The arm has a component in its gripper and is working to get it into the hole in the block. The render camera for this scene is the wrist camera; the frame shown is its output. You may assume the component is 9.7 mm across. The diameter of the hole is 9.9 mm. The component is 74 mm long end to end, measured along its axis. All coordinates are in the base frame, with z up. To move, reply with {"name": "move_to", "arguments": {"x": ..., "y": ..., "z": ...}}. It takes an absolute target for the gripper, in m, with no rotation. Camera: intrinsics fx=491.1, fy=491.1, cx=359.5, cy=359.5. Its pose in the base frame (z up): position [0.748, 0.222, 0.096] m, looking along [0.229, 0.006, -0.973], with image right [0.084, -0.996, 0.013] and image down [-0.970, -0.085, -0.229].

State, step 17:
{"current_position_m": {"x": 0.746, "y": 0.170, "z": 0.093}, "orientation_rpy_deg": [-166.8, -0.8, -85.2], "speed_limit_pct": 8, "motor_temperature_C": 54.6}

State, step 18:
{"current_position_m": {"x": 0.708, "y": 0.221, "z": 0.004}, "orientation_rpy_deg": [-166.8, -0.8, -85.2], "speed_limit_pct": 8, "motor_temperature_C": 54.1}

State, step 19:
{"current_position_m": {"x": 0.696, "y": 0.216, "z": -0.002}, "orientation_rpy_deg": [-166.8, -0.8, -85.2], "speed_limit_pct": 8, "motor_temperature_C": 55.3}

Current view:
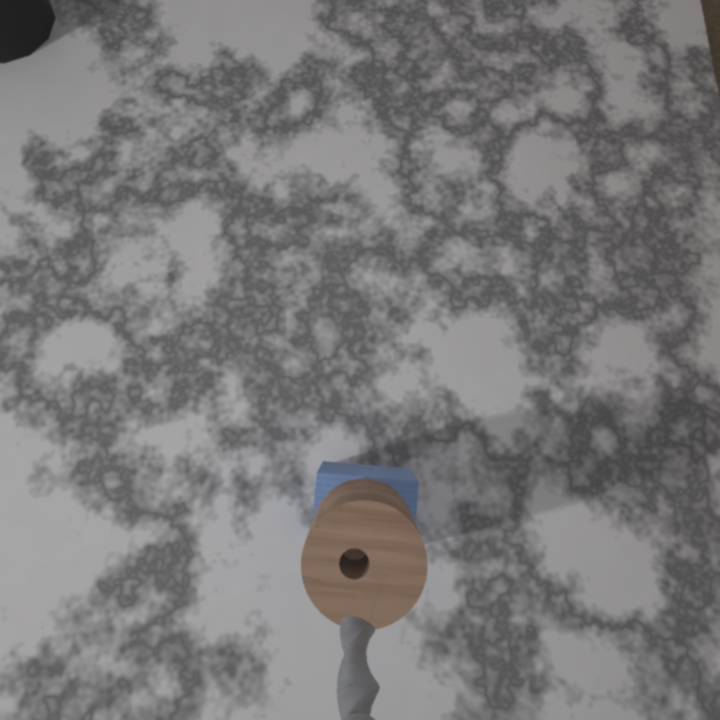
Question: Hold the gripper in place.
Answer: {"name": "move_to", "arguments": {"x": 0.696, "y": 0.216, "z": -0.002}}
